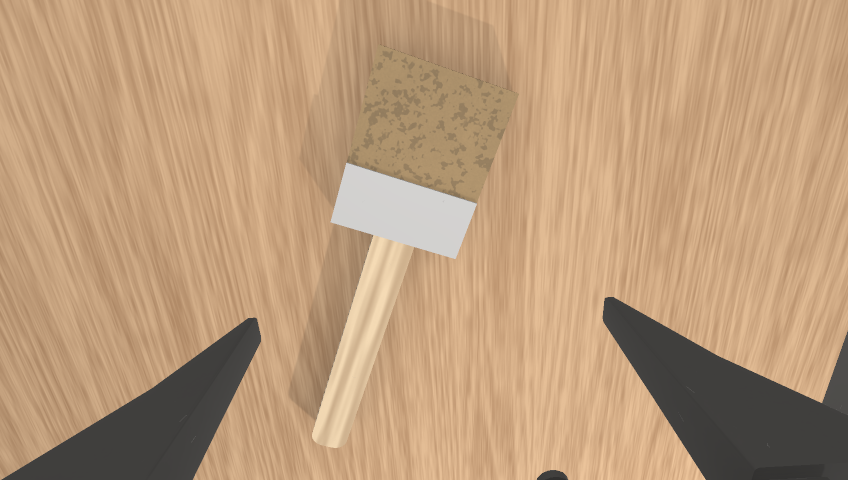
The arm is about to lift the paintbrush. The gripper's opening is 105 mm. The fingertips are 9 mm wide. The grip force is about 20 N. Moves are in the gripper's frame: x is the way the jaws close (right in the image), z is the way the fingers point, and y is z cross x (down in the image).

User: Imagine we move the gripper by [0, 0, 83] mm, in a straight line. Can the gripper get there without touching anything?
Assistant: No

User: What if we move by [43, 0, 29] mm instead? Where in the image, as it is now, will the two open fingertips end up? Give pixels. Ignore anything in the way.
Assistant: [403, 277] and [692, 260]

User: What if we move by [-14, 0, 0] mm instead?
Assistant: [212, 330] and [556, 311]

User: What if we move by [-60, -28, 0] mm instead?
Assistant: [27, 255] and [398, 233]

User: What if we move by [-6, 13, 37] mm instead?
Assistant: [280, 304] and [549, 288]

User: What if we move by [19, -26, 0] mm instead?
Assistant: [307, 245] and [678, 223]

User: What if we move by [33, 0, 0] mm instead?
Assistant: [365, 322] and [711, 302]

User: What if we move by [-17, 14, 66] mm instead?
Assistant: [274, 274] and [507, 261]
